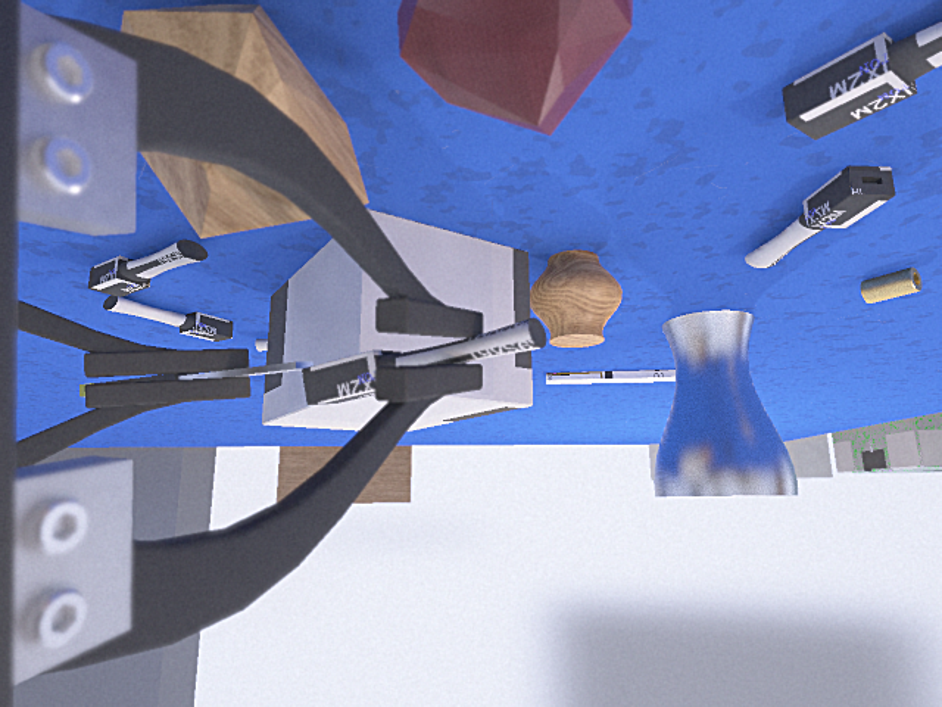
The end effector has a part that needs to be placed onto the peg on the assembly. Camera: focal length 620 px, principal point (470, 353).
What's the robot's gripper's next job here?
Swing the part's rear end 7° down in the image and 9° toward the camera, pivoting on its leading end. Move the part 6 mm up in the image and 1 mm toward the camera. Then guide it straight on.
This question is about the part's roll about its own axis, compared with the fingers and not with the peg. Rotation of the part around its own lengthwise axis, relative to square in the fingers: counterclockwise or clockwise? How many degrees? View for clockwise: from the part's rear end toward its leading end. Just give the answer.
clockwise, 2°
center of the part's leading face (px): (320, 386)
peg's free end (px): (304, 365)
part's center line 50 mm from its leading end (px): (479, 347)
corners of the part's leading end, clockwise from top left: (300, 368), (333, 369), (338, 403), (306, 405)
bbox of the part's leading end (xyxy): [300, 368, 338, 405]
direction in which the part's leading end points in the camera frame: [-0.89, 0.22, 0.39]
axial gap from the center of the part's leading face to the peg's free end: 5 mm
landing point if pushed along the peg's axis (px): (309, 387)
